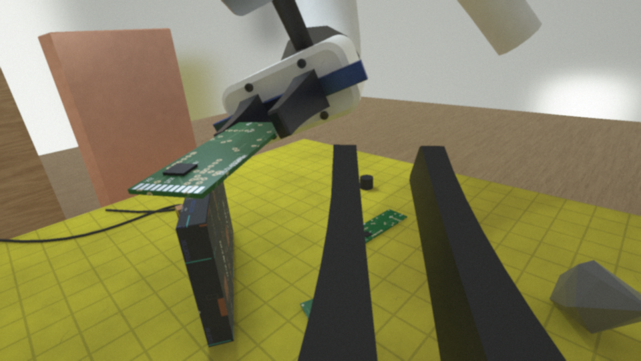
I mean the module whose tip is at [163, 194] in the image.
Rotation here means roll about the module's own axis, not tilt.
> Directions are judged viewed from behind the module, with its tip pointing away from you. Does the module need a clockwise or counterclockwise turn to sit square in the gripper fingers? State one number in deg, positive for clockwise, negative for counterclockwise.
20
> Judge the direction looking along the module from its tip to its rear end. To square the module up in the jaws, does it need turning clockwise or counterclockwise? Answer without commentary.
counterclockwise
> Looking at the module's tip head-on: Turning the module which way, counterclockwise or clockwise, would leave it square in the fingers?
counterclockwise
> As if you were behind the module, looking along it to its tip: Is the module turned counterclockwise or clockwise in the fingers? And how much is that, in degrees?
counterclockwise, 20°
